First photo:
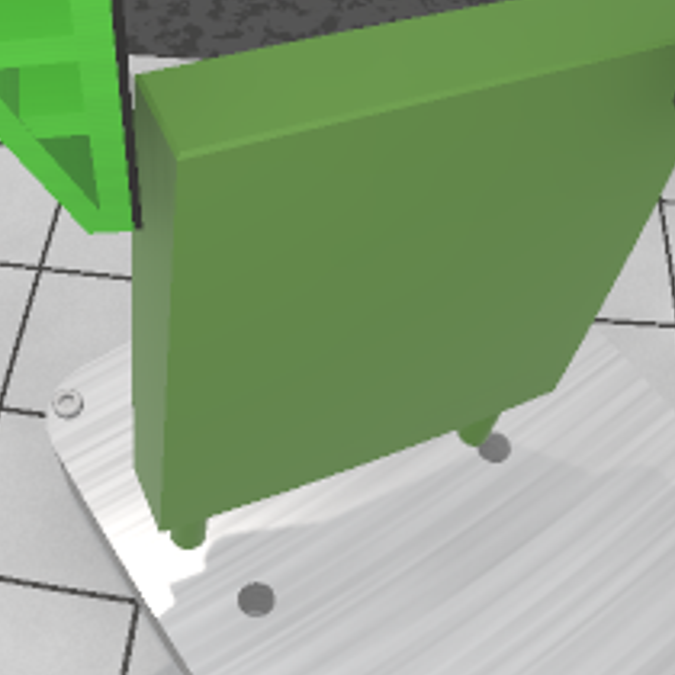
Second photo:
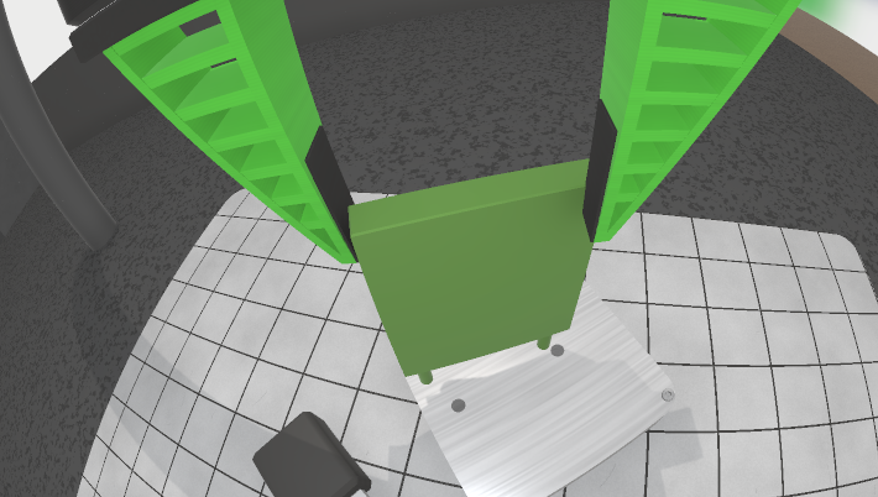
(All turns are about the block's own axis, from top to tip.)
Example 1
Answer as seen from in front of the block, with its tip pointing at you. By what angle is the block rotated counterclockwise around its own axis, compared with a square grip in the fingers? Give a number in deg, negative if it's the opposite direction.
-15.2
